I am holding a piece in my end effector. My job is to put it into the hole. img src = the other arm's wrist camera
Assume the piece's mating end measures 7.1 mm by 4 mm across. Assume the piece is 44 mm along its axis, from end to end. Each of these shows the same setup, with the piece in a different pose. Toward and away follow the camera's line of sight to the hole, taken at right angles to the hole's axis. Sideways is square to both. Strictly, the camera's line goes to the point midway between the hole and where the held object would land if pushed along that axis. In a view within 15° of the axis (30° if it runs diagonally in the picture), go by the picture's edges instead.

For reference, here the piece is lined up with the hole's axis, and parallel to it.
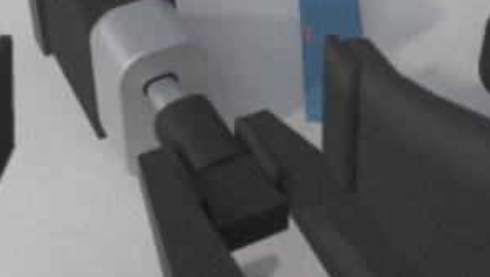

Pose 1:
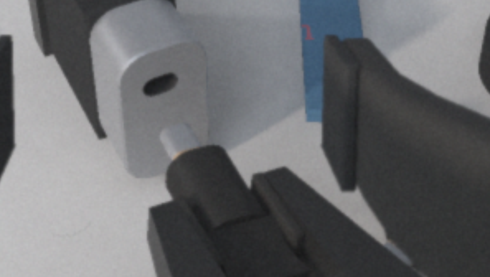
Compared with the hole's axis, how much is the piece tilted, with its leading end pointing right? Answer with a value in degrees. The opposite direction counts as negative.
2
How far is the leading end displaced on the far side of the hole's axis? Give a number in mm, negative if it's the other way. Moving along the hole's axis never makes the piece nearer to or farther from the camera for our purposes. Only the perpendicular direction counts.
-2.2
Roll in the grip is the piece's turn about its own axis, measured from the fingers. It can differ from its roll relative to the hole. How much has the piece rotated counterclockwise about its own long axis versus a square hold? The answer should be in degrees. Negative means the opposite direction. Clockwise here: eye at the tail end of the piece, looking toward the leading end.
0
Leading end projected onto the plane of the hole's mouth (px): [145, 86]
